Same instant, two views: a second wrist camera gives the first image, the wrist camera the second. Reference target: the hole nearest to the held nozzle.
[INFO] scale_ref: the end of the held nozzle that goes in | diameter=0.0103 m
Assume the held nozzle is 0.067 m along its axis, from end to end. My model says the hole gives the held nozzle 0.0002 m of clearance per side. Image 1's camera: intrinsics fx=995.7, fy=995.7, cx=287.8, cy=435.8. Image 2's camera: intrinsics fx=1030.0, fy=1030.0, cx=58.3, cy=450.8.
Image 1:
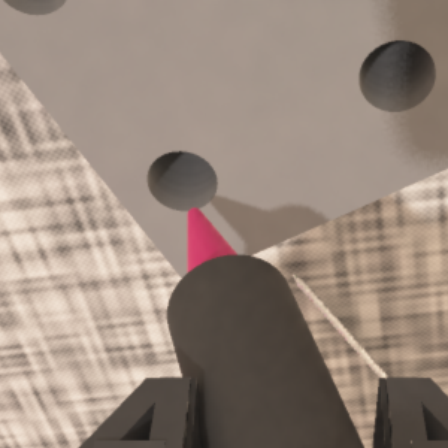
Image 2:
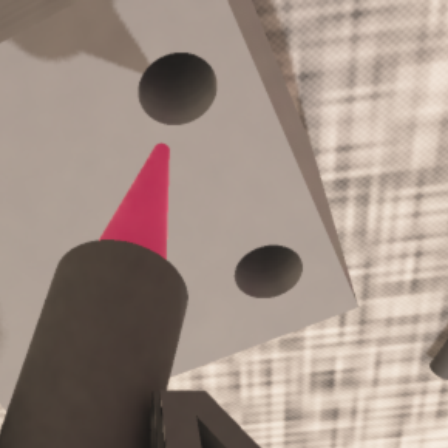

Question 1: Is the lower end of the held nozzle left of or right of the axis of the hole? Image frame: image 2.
Left

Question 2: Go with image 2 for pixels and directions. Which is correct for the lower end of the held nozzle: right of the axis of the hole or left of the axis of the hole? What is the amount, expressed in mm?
Left, 3.1 mm

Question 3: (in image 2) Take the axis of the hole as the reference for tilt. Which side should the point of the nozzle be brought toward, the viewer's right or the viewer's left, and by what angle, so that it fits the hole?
The viewer's left, 15°

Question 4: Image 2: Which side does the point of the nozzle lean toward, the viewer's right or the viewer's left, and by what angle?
The viewer's right, 15°

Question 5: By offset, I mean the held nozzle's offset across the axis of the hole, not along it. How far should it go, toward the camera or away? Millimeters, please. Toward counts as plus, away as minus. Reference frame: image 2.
+1.6 mm

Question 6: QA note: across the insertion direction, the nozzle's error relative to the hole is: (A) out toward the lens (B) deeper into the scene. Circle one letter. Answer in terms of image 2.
B

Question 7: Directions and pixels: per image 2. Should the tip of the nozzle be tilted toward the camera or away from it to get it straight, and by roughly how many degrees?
Away from the camera, 5°

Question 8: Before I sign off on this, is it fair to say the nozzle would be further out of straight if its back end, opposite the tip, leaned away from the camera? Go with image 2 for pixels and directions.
Yes
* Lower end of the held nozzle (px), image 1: [194, 214]
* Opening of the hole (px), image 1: [182, 182]
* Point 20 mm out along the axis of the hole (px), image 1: [172, 265]
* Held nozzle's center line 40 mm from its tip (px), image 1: [256, 381]
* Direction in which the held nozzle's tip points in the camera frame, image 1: [-0.24, -0.64, 0.73]
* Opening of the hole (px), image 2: [177, 89]
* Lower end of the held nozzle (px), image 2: [162, 149]
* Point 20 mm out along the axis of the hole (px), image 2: [190, 174]
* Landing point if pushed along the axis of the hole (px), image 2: [156, 104]
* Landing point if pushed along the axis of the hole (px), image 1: [199, 169]
